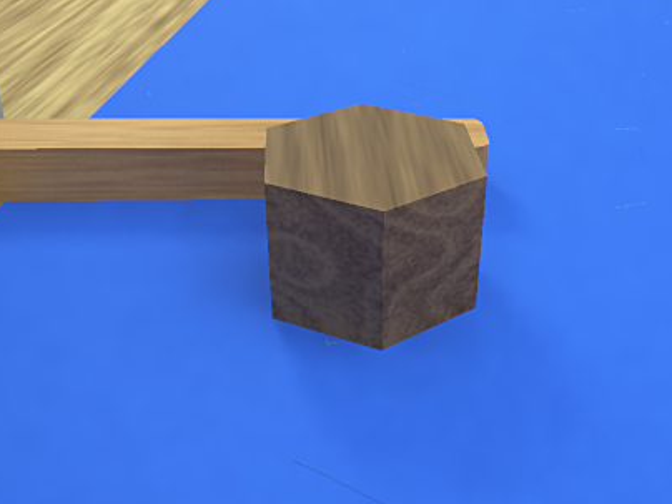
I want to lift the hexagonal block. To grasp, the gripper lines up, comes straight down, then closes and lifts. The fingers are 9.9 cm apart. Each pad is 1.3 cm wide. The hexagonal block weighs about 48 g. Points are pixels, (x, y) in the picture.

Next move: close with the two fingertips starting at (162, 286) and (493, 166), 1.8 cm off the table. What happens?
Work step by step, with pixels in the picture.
Way in: clear.
The fingers overlap it by 1.9 cm from their tips.
Width at the pads: 5.7 cm
Once gripped, the pads press on it head-on.
Weight: about 48 g
Center of mass: (371, 218), 0.3 cm horizontally from the middle of where it's gripped
The pads can hold that.
Answer: It's held firmly, and lifts cleanly.
